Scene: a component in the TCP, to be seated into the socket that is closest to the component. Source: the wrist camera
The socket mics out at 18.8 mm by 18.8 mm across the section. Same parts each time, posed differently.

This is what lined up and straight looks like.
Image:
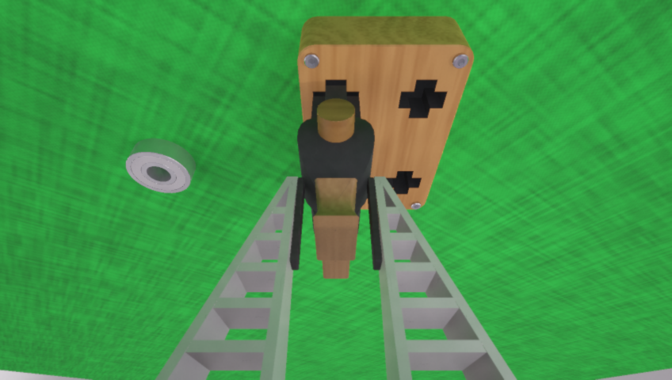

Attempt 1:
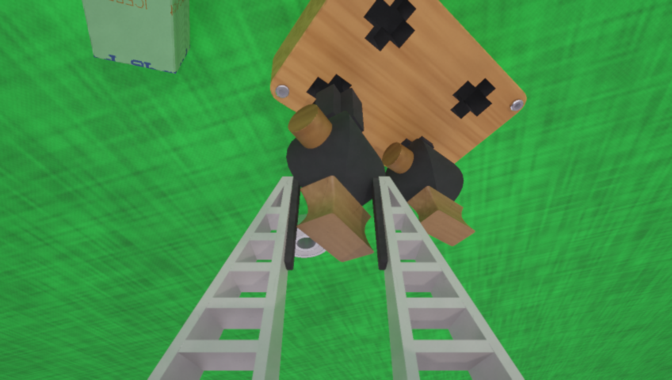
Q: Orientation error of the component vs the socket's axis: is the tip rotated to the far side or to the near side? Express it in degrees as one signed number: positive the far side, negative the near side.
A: -5.0

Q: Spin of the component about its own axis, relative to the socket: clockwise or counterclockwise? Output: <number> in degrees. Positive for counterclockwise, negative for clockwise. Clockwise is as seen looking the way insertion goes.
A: -19.7

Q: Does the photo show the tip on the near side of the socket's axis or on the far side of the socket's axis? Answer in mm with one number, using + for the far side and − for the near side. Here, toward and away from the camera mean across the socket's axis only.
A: 0.8

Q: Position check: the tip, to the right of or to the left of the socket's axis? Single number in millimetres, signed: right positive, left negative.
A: 2.3
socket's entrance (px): (330, 96)
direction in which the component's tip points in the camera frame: [0.00, -0.77, 0.64]
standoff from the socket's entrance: 5.7 mm

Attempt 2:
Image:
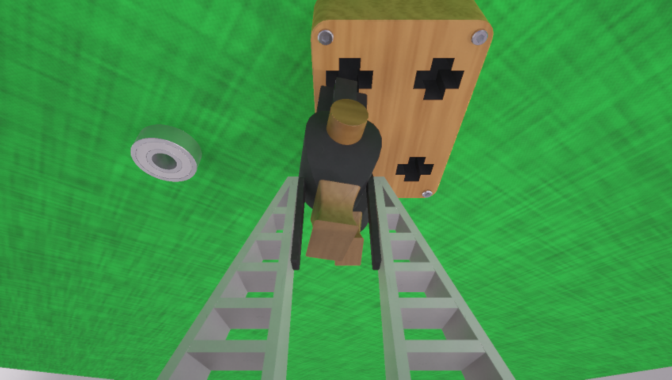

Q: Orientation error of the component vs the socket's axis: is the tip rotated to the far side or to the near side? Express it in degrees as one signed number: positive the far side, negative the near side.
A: -4.5

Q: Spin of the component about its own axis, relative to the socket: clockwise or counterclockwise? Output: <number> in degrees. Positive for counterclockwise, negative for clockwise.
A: -10.5

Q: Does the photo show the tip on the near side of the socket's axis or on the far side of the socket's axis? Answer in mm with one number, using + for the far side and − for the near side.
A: 3.9

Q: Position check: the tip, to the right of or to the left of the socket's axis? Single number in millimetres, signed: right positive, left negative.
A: -3.0
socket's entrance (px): (349, 80)
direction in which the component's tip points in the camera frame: [0.07, -0.82, 0.58]
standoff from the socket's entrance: 5.9 mm

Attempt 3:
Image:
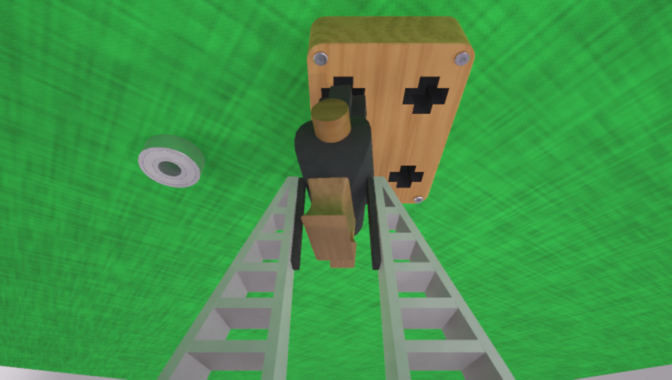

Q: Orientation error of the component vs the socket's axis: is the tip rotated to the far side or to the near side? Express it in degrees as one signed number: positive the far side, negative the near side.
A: 0.0

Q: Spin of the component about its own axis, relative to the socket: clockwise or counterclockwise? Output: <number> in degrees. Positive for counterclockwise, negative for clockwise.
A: 7.6

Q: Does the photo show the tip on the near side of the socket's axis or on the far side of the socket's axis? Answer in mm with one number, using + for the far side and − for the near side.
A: -2.9

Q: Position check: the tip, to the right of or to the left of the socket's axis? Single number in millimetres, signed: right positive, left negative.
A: 0.1
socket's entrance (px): (343, 96)
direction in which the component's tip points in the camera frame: [0.08, -0.77, 0.64]
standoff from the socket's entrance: 9.9 mm

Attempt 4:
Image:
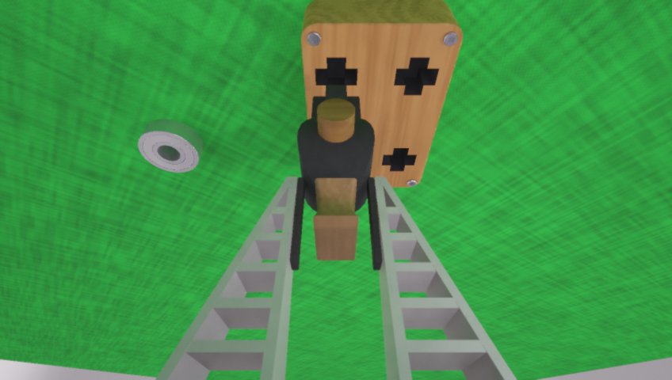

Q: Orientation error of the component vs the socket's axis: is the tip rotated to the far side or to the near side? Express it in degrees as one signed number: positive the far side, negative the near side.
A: -0.1

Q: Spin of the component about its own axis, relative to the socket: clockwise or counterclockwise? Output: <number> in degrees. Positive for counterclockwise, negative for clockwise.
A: 0.0

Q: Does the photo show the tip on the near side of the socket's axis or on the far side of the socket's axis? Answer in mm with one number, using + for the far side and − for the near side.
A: -0.1

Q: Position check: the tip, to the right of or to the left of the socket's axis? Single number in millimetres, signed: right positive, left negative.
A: -0.1
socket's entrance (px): (336, 77)
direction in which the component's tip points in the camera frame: [0.00, -0.77, 0.64]
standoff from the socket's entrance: 20.3 mm

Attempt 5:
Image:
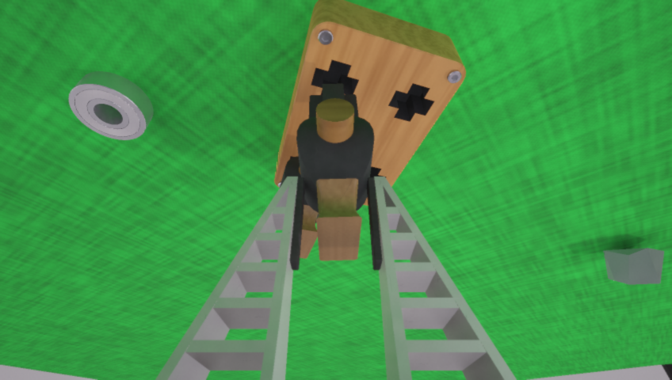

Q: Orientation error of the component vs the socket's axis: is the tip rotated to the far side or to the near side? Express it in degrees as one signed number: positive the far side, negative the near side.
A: -1.1

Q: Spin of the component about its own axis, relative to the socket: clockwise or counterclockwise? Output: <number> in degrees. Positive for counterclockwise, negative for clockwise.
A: 17.2

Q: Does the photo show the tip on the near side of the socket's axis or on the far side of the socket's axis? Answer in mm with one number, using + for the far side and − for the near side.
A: 2.4

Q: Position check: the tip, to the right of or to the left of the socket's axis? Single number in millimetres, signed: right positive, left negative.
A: -0.8
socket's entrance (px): (334, 82)
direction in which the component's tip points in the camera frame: [-0.03, -0.78, 0.63]
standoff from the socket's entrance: 10.9 mm

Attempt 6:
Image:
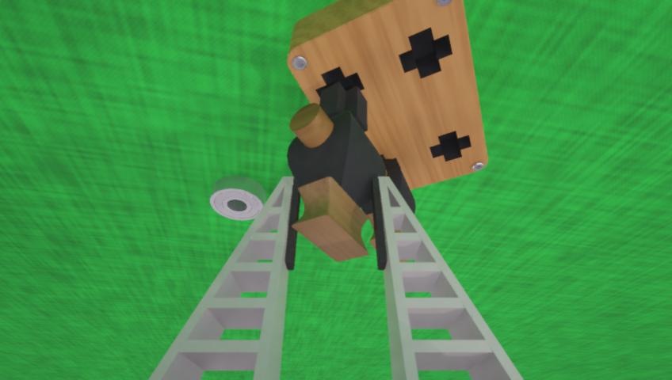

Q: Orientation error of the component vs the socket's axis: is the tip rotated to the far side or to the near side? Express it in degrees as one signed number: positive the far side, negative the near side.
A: -1.3

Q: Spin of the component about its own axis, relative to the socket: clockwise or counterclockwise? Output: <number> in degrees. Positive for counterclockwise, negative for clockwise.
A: 6.5

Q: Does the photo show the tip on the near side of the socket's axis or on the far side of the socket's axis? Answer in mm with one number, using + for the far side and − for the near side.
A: 1.6

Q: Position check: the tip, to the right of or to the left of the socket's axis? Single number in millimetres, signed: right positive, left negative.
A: 0.9
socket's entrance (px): (339, 89)
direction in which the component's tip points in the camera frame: [0.06, -0.78, 0.62]
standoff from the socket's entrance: 6.8 mm

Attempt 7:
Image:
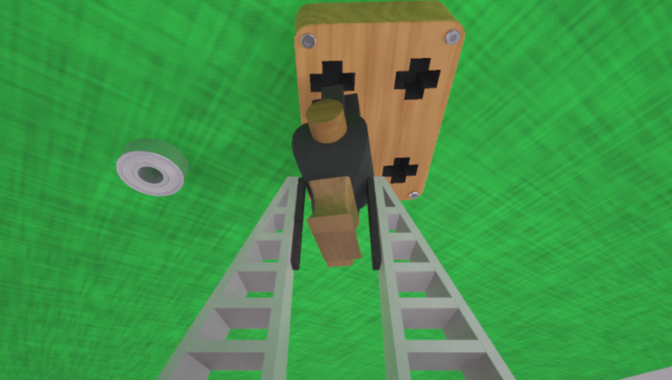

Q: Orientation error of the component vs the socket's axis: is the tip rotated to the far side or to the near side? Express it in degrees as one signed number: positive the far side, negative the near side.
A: -3.8

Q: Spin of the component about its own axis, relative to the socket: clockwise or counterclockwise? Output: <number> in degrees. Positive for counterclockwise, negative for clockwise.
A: 10.5

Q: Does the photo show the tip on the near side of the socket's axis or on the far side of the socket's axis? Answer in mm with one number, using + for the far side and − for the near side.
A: 4.6

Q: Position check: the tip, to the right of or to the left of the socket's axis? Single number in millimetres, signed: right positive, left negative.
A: 0.5
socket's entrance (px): (332, 82)
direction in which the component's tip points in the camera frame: [0.00, -0.77, 0.64]
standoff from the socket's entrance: 9.6 mm
